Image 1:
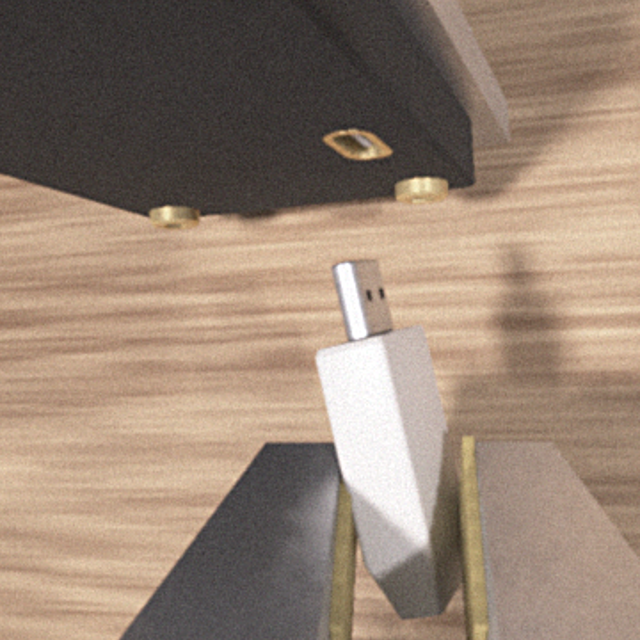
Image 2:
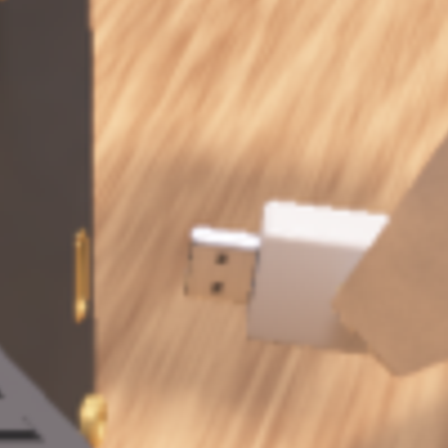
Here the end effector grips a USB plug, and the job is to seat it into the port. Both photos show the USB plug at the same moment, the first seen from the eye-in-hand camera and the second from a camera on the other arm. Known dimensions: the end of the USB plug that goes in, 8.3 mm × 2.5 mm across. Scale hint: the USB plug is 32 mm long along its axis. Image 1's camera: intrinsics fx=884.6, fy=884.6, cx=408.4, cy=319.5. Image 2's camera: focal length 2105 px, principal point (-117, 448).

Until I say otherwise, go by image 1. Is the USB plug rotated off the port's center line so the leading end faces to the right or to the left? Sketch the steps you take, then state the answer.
Leading end at (354, 262)
30 mm back along its center line: (428, 578)
If it were straight, that would be at (373, 593)
The difference has a component of 56.5 px to the right
At about 10.97 px/mm, that's 56.5 / 10.97 = 5.2 mm
Its rear end leans asin(5.2 / 30) = 10° that way, so its leading end points to the left
Answer: Left

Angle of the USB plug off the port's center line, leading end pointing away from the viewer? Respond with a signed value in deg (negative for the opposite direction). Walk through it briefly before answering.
If it were straight, the USB plug would be seen about 83° from end-on
It's seen about 86° from end-on
Its rear end leans 86 - 83 = 3° away from the viewer, so its leading end points toward the viewer
Answer: -3

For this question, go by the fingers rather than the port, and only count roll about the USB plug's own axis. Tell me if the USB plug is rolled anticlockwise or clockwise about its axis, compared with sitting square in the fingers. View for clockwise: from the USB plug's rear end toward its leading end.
Anticlockwise

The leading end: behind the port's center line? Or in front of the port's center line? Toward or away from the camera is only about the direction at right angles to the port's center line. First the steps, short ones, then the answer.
Image 1: leading end at (354, 262), port at (358, 145)
Image 2: leading end at (188, 262), port at (80, 276)
Let g be the gap along the axis, d the offset away from image 1's camera, and s the offset to the right in image 1
s ≈ -1.0 mm
In image 1 it looks 10.5 mm out along the axis: 0.97 g + 0.26 d = 10.5
In image 2 it looks -2.7 mm across the axis (down is positive): 0.97 d - 0.24 s = -2.7
Solving: g = 11.6 mm, d = -3.0 mm
Answer: In front
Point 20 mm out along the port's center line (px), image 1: (370, 353)
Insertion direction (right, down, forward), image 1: [-0.06, -1.00, 0.06]
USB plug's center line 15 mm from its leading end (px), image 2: (331, 281)
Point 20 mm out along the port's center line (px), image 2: (266, 296)
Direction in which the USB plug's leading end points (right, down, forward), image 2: [-0.98, -0.14, 0.11]
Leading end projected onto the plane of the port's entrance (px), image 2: (80, 251)
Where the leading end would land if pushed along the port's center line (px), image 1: (348, 137)

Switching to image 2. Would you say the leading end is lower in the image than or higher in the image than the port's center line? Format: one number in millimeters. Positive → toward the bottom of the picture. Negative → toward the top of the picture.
-2.7
